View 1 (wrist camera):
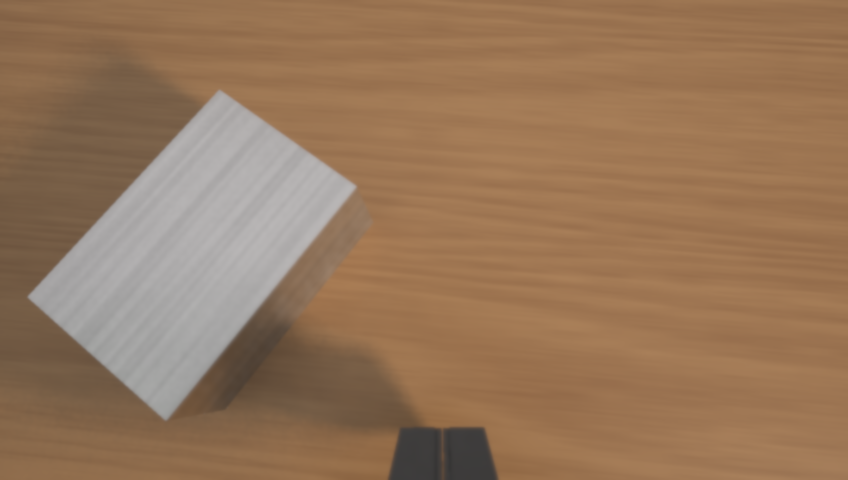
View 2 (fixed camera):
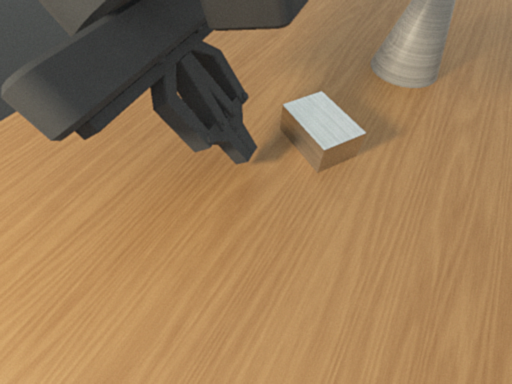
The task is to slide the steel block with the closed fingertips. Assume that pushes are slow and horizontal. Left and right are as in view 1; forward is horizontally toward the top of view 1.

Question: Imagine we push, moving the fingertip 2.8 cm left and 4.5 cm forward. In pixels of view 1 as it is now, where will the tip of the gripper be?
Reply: [300, 211]

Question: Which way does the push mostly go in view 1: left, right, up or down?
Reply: up

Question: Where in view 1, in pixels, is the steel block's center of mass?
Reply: [222, 255]

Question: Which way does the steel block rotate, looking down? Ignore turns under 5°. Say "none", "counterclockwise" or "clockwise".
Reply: counterclockwise
